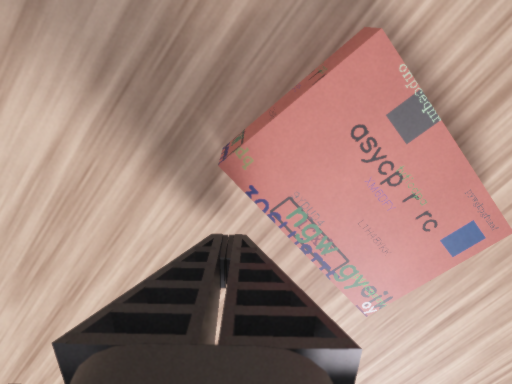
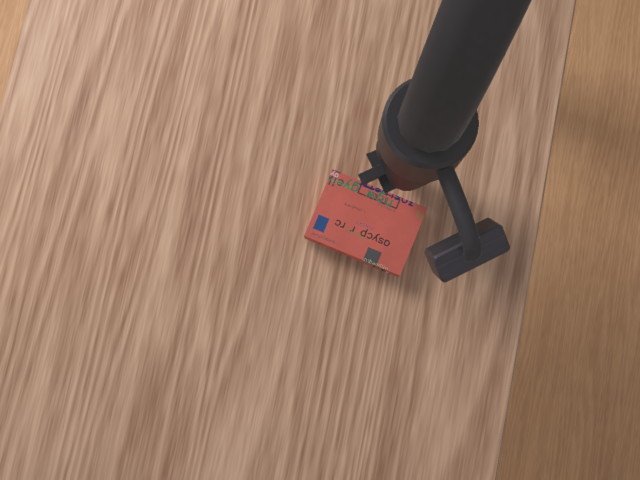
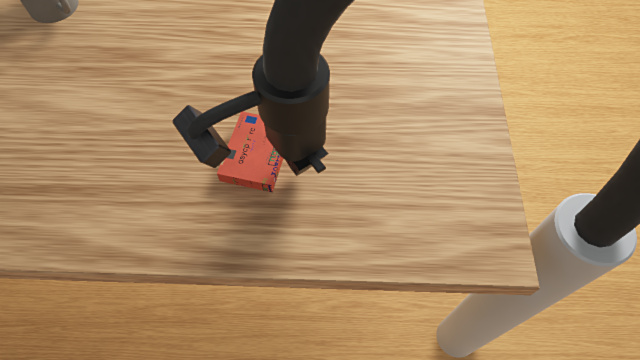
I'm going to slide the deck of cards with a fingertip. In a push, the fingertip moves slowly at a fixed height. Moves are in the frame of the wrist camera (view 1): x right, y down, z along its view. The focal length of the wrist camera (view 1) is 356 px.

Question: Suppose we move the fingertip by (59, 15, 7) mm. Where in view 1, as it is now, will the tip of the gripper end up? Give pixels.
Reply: (364, 281)

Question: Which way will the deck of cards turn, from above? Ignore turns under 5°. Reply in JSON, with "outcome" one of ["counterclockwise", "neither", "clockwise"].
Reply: {"outcome": "counterclockwise"}
